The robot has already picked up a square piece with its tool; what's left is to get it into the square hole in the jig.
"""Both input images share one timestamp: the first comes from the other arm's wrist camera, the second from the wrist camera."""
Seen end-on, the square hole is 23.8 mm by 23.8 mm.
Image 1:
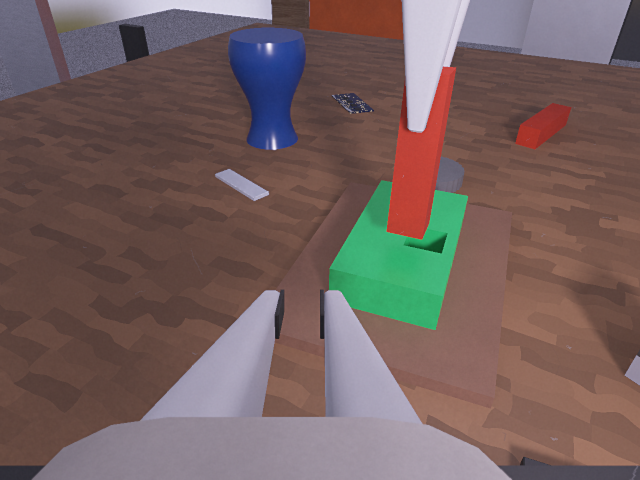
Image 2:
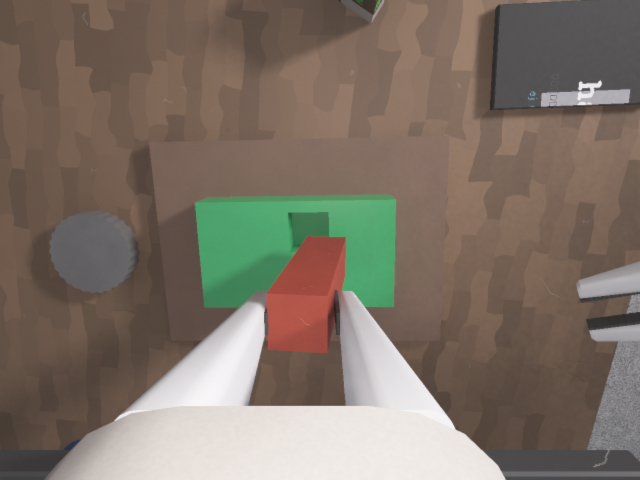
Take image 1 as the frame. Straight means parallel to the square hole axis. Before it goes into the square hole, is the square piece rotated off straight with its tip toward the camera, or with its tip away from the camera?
It's rotated with its tip toward the camera.

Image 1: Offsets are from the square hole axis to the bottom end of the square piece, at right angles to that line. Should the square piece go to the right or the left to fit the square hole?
It should go to the right.

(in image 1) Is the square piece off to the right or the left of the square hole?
It's off to the left.

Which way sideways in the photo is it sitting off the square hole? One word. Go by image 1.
left

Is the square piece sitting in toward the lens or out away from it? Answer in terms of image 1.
in

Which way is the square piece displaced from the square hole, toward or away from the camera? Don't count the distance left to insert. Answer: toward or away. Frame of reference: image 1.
toward

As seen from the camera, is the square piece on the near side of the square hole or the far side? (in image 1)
near
